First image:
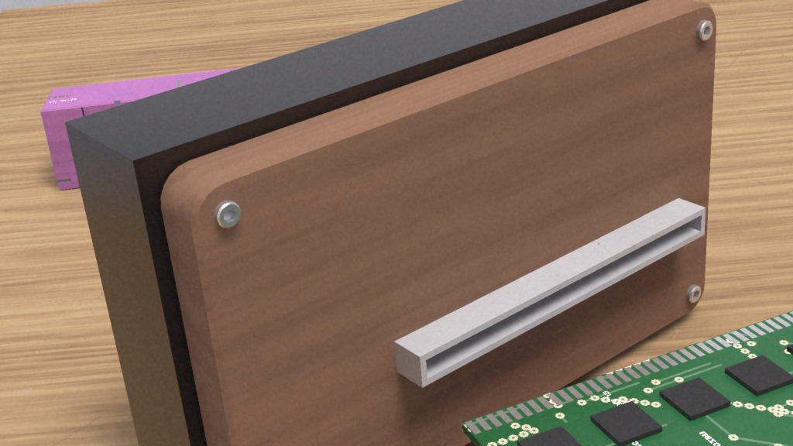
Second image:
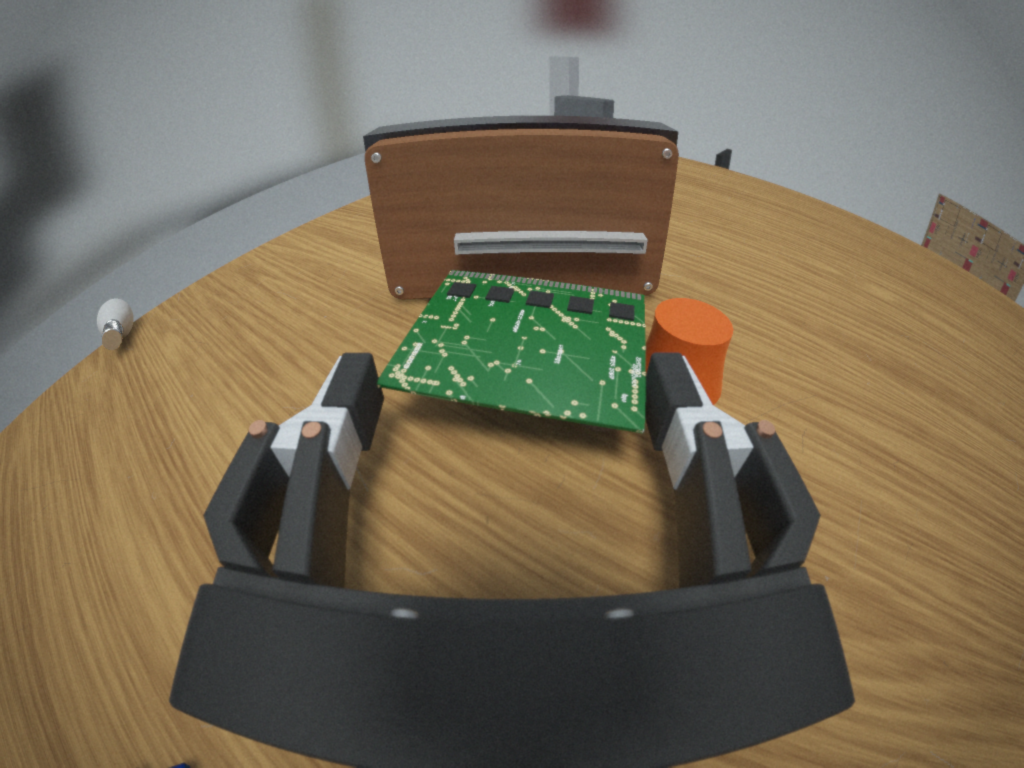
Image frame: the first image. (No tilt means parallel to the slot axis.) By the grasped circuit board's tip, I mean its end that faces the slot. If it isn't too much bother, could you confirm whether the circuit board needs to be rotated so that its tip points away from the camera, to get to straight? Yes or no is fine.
No

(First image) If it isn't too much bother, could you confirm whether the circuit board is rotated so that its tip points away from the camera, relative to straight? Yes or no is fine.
Yes

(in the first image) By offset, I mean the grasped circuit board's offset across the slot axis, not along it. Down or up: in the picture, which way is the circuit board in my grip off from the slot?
down

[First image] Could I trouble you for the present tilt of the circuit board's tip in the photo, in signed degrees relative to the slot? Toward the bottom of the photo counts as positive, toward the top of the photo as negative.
-9.4°

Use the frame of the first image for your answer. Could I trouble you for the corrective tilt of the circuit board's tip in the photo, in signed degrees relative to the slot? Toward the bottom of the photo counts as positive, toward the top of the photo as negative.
+9.4°
